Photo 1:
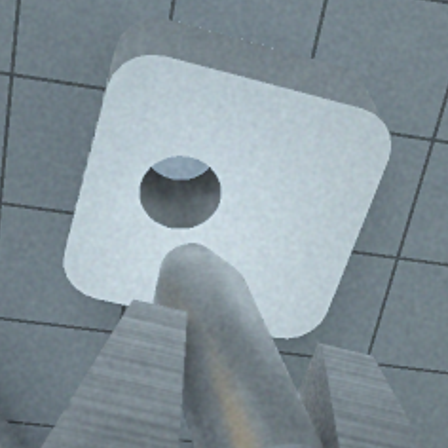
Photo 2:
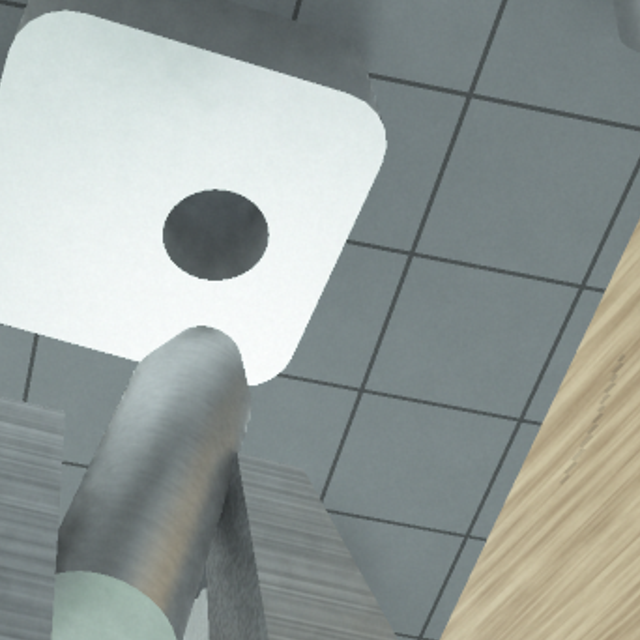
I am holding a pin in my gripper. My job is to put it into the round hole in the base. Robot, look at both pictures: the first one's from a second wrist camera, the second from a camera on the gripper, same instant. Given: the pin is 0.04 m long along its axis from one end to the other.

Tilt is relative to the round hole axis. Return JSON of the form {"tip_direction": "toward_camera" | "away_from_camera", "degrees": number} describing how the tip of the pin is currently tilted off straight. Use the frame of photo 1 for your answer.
{"tip_direction": "toward_camera", "degrees": 3}
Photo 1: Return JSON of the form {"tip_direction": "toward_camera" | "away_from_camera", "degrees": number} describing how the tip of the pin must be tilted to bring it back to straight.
{"tip_direction": "away_from_camera", "degrees": 3}
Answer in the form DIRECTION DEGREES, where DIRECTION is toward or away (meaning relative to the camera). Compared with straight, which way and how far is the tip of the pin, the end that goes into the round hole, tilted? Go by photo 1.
toward 3
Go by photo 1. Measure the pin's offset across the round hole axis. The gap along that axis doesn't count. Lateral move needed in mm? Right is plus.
-1 mm
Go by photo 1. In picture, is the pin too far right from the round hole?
Yes
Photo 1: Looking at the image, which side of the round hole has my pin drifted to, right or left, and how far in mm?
Right, 1 mm
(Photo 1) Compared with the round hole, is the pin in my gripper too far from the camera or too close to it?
It's too close to the camera.
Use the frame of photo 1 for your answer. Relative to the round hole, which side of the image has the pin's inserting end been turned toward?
Left
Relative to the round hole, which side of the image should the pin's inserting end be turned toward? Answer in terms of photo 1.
Right
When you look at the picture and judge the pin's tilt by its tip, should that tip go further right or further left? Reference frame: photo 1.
The tip should go further right.
